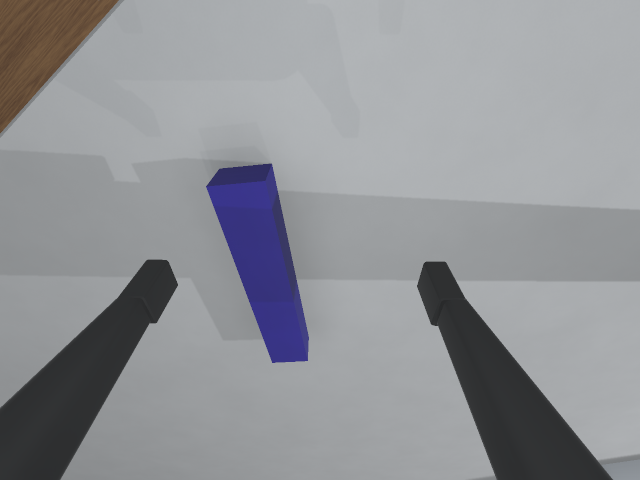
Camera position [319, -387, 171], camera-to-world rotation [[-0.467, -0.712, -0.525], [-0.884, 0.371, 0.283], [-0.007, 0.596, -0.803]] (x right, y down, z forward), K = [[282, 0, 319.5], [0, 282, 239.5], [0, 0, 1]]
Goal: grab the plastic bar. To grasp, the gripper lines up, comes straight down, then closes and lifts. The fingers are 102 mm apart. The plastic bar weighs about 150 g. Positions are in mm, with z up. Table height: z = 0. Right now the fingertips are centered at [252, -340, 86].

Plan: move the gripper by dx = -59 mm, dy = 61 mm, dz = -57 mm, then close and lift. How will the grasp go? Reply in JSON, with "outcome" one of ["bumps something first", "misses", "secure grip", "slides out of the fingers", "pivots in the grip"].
{"outcome": "misses"}
